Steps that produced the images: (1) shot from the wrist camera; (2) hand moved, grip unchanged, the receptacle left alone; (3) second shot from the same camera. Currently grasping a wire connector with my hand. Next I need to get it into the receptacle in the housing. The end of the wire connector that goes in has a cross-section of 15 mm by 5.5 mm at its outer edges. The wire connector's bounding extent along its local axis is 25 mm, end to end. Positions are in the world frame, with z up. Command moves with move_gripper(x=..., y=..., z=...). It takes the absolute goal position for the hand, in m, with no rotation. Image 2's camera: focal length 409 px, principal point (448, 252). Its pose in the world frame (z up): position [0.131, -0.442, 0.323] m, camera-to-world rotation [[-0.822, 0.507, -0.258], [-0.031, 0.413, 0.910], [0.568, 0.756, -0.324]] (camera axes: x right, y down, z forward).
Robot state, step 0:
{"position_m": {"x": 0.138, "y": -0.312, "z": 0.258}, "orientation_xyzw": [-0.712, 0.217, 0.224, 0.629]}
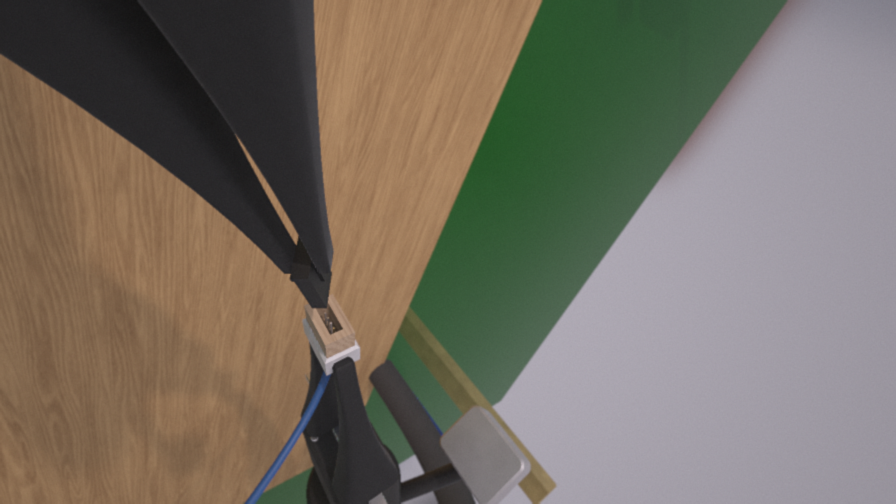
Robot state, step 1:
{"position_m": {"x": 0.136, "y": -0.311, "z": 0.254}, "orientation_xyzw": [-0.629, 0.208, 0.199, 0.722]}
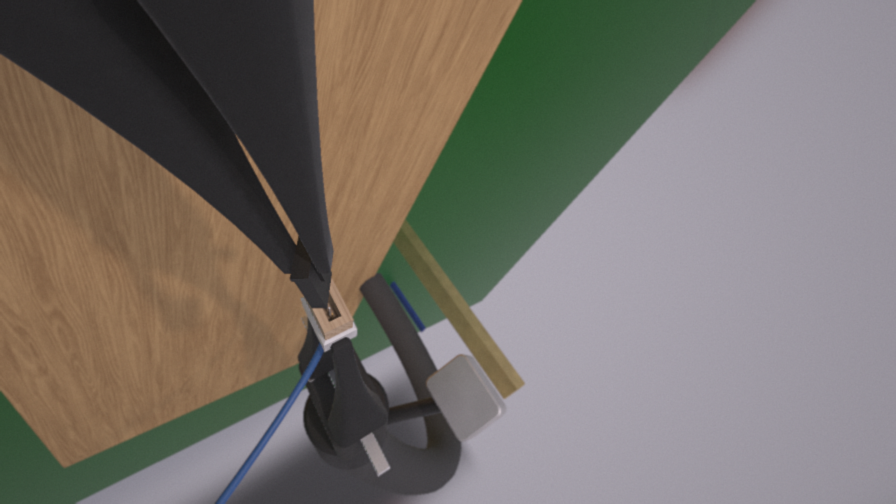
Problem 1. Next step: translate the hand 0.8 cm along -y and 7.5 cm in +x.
move_gripper(x=0.211, y=-0.319, z=0.254)

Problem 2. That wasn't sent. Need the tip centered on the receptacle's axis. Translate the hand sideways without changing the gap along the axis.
move_gripper(x=0.133, y=-0.311, z=0.251)
